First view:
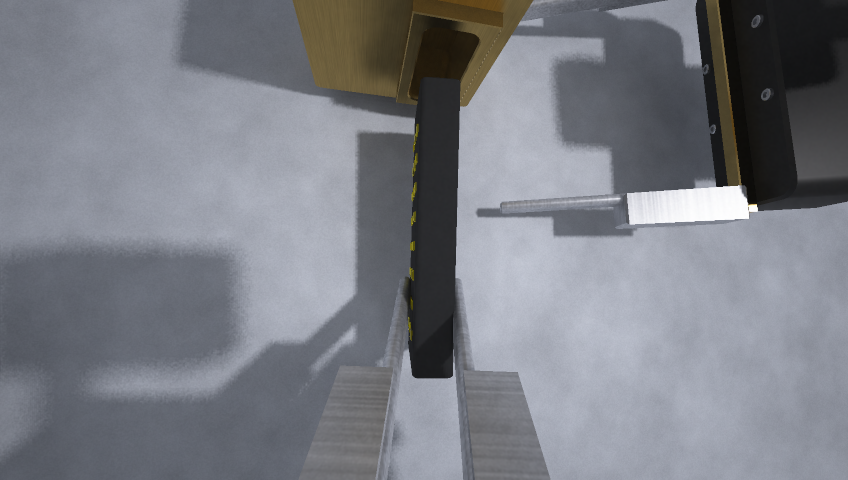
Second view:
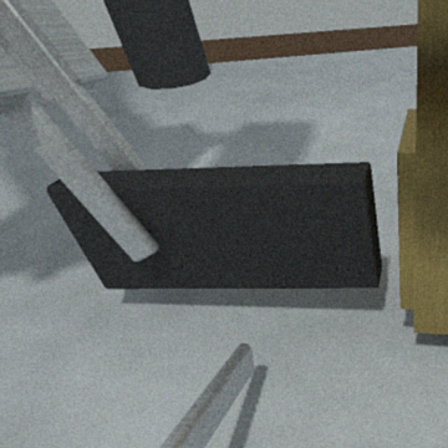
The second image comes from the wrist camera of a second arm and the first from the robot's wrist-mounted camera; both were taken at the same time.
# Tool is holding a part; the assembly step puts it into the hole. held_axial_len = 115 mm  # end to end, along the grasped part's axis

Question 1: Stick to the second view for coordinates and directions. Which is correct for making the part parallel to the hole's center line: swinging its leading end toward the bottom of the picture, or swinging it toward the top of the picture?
Down
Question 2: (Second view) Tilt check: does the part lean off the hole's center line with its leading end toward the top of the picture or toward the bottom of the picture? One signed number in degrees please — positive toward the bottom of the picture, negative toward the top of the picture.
-4
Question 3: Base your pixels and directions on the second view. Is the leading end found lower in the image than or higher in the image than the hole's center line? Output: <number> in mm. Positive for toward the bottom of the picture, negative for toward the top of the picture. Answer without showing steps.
5
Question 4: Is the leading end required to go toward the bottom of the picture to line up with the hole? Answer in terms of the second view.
No
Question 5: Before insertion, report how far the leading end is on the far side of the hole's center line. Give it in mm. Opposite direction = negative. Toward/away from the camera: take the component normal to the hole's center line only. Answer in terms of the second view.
4
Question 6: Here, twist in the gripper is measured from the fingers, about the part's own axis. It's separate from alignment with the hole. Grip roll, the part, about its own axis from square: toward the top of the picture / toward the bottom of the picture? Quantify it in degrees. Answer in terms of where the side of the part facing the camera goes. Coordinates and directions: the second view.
Down, 6 degrees
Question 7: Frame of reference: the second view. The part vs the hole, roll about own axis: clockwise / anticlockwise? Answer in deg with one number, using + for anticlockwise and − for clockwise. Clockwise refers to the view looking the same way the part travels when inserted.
5
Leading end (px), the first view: x=434, y=103
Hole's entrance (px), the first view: x=439, y=72
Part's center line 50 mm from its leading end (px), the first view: x=431, y=213
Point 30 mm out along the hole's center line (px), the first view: x=435, y=139
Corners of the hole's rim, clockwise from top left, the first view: x=425, y=26, x=482, y=36, x=448, y=104, x=407, y=99
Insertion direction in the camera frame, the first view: [0.05, -0.99, 0.09]
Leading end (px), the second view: x=374, y=228
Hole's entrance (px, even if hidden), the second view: x=403, y=215
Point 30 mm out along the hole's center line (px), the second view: x=321, y=211
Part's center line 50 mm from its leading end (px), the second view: x=245, y=230
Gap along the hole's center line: 11 mm
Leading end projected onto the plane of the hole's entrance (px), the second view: x=403, y=229
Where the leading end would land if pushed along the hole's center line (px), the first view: x=435, y=80
